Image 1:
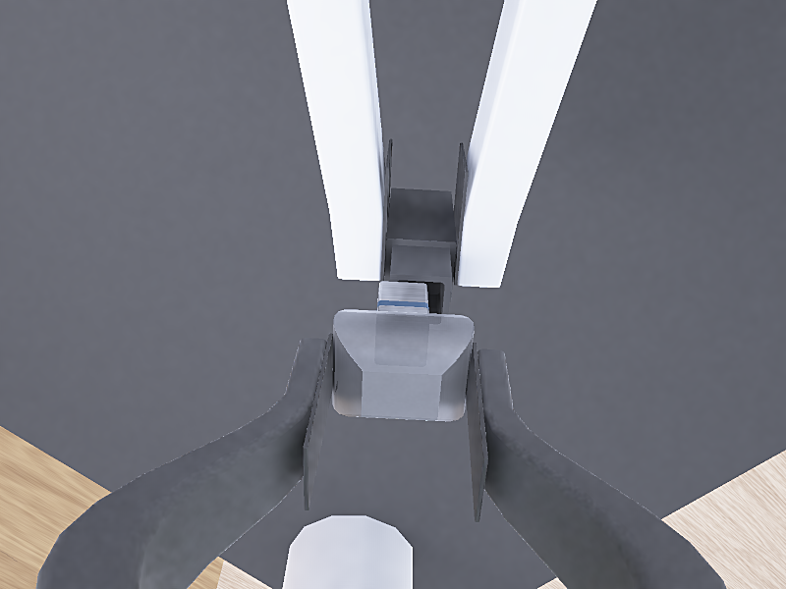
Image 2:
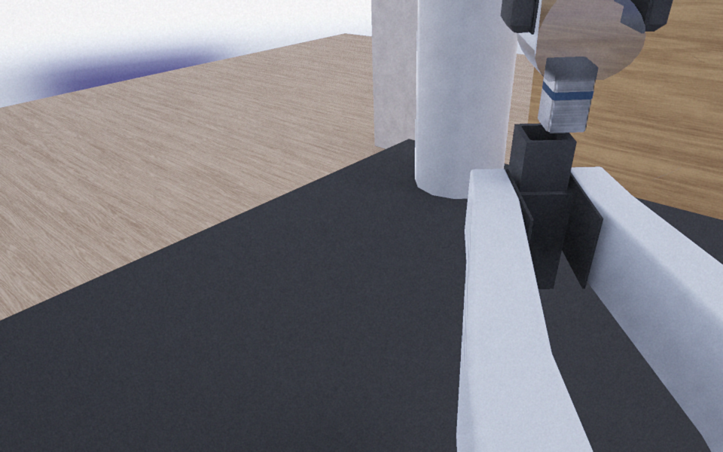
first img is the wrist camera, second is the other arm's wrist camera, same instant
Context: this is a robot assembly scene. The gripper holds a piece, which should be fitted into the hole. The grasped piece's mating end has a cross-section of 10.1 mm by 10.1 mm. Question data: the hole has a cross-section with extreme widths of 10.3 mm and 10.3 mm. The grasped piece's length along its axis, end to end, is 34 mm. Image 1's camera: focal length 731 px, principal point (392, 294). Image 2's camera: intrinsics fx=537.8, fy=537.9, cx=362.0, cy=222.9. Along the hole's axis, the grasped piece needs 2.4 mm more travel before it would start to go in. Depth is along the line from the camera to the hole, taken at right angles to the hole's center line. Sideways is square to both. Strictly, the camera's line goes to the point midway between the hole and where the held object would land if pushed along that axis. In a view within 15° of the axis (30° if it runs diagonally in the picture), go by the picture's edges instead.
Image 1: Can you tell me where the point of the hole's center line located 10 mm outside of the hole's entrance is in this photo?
(419, 326)
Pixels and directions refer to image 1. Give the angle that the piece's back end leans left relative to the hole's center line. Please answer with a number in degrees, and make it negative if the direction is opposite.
-1
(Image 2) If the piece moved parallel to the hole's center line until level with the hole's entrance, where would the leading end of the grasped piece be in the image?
(559, 133)
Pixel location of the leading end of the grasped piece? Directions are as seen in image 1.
(402, 302)
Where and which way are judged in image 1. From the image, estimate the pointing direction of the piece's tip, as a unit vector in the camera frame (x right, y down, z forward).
[0.02, -0.47, 0.88]
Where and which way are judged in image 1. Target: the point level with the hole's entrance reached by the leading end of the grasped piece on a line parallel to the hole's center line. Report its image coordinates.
(402, 297)
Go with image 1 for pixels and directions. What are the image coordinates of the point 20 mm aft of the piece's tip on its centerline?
(401, 353)
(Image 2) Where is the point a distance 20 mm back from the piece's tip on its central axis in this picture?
(574, 49)
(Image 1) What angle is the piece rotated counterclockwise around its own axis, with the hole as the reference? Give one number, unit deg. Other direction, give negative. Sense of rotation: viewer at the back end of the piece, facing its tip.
0
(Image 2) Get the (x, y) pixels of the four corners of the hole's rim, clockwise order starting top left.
(520, 125), (557, 124), (569, 139), (530, 140)
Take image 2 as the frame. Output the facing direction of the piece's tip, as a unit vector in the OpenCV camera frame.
[0.04, 0.84, 0.54]
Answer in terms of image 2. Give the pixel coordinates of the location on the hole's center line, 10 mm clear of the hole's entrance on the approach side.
(550, 96)
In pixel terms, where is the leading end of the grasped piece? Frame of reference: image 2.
(560, 125)
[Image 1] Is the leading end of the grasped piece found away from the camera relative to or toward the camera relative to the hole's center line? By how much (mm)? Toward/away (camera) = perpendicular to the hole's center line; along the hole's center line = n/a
1 mm toward
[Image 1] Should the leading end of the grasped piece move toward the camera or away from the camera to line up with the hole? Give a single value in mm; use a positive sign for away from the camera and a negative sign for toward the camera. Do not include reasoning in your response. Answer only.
1
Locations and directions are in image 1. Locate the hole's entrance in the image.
(419, 302)
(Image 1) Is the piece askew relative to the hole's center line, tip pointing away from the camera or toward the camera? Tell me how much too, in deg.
1° away
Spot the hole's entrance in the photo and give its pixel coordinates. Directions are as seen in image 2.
(544, 132)
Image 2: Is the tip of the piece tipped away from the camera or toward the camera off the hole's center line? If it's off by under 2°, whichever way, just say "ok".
ok
